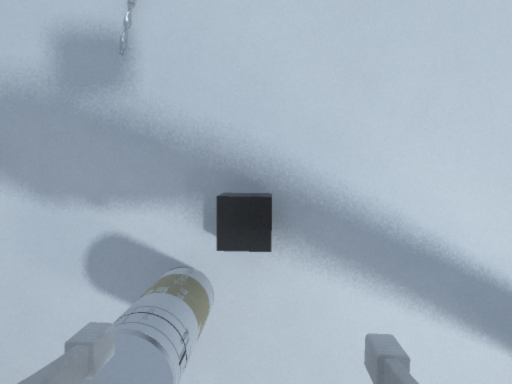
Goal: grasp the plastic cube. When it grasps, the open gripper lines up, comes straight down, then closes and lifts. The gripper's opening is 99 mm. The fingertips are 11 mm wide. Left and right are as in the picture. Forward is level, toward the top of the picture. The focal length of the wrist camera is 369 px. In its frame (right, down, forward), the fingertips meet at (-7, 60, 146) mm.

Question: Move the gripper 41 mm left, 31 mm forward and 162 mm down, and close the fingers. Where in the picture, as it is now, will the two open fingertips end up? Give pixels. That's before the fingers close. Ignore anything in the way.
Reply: (148, 213) and (266, 217)

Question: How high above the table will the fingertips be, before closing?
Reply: 14 mm

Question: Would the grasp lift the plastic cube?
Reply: No
